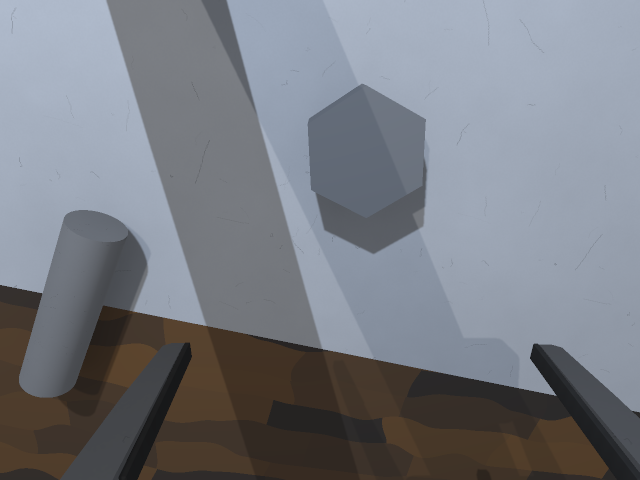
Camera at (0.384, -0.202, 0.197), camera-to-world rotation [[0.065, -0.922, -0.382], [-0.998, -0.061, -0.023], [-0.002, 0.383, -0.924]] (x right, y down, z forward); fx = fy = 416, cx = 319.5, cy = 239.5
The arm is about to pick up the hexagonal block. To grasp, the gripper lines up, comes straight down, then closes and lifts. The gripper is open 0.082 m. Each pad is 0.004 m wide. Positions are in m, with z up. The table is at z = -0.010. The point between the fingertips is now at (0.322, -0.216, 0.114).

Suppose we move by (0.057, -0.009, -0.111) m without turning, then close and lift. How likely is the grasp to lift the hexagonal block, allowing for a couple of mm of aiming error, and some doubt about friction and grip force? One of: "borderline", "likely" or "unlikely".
unlikely
